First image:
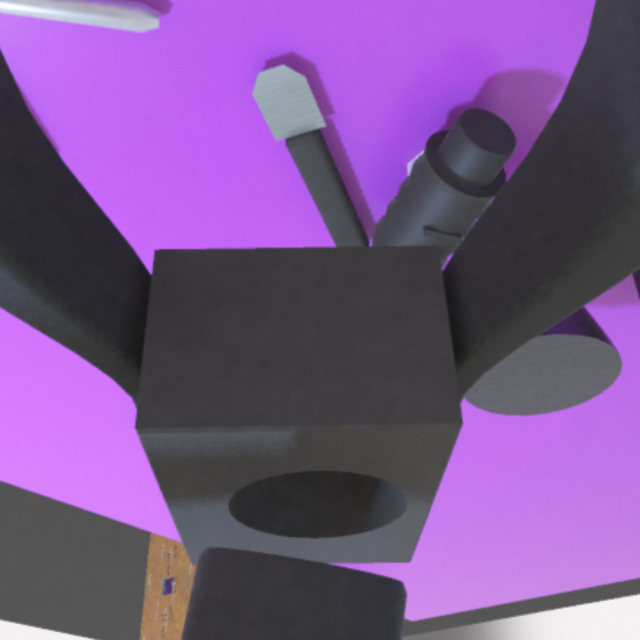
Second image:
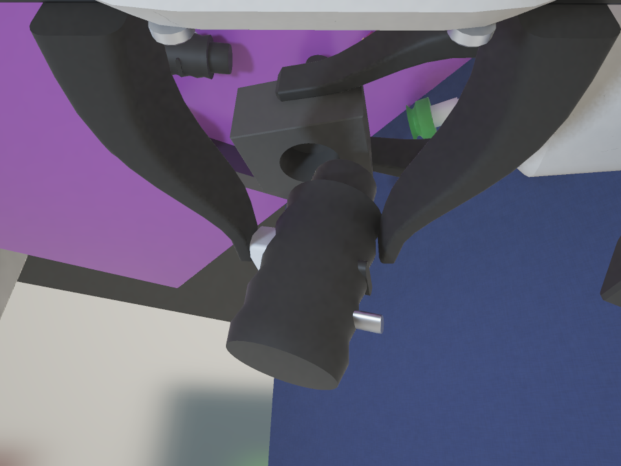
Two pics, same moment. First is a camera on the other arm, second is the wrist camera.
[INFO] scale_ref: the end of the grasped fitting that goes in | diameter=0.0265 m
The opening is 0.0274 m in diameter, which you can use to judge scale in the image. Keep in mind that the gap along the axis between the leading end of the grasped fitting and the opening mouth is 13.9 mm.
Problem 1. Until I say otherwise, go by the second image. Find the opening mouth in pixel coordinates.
[310, 164]

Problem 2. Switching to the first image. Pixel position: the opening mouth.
[318, 507]

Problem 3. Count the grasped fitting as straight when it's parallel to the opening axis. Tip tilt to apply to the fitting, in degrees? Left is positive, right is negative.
+10.7°

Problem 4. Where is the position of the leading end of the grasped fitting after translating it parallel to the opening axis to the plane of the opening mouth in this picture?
[302, 464]

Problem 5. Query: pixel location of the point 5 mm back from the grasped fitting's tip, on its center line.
[296, 606]

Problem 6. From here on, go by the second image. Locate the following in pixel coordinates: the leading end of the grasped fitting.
[345, 182]

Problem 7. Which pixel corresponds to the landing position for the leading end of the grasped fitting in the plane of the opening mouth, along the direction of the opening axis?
[344, 155]

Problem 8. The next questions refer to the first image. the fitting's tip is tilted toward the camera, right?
yes

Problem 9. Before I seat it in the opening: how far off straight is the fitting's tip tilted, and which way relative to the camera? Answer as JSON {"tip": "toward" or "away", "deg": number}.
{"tip": "toward", "deg": 14.0}

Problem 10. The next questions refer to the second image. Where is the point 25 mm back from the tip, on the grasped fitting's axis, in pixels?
[328, 229]

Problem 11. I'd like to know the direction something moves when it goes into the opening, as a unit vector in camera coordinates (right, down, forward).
[0.02, -0.88, 0.47]

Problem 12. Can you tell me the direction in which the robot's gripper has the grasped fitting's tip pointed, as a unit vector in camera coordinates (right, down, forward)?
[0.30, -0.78, 0.55]

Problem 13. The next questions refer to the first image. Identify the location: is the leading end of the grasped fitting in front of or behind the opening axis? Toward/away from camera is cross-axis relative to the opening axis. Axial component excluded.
in front

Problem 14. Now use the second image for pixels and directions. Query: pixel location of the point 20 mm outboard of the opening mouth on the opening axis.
[309, 202]

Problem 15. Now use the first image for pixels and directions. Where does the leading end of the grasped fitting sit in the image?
[303, 565]

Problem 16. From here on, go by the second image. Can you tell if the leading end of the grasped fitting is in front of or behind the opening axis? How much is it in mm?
6 mm in front

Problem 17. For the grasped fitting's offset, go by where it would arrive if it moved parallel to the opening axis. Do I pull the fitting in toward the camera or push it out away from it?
Push it out away from the camera, 6 mm.

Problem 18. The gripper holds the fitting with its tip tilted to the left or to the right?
The tip is tilted to the right.

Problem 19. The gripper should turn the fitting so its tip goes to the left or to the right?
So the tip goes to the left.
